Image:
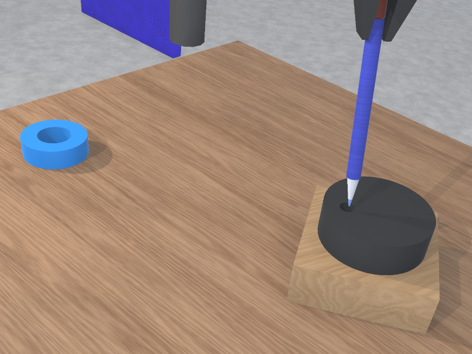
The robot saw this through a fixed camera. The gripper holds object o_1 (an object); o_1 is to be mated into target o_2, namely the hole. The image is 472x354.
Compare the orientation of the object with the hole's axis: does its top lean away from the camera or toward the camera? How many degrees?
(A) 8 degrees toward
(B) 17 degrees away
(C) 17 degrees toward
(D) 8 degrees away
D
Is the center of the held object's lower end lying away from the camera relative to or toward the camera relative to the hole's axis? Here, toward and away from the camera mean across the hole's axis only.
toward
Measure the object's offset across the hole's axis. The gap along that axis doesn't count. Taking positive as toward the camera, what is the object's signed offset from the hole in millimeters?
+2.8 mm
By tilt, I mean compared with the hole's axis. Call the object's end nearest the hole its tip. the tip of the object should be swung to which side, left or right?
left
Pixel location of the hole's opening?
(347, 207)
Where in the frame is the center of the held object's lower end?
(349, 205)
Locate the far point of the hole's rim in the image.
(348, 202)
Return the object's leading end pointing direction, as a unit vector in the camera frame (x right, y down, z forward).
[-0.09, 0.88, 0.46]
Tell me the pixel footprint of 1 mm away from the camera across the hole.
0.8
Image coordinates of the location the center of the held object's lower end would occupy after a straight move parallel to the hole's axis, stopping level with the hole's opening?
(348, 209)
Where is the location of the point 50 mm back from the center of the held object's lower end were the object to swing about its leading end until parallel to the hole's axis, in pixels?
(363, 147)
